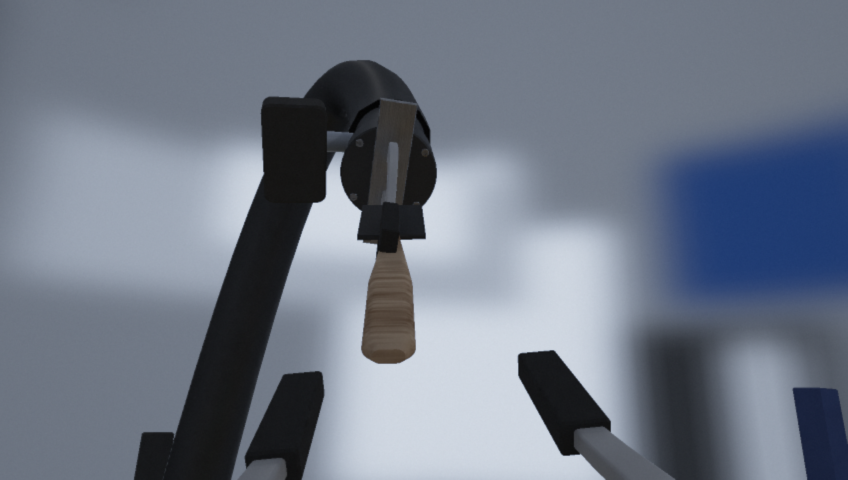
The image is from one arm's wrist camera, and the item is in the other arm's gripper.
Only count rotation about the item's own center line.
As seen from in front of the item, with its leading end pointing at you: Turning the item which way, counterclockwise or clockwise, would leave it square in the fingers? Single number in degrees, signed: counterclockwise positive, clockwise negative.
-9
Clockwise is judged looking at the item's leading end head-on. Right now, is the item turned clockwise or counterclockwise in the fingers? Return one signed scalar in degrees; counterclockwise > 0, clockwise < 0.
9
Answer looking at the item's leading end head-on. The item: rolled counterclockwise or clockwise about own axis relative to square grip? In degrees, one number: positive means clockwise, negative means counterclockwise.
-9
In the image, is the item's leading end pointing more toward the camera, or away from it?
Toward
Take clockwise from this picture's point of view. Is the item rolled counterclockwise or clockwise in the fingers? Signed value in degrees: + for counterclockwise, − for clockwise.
9
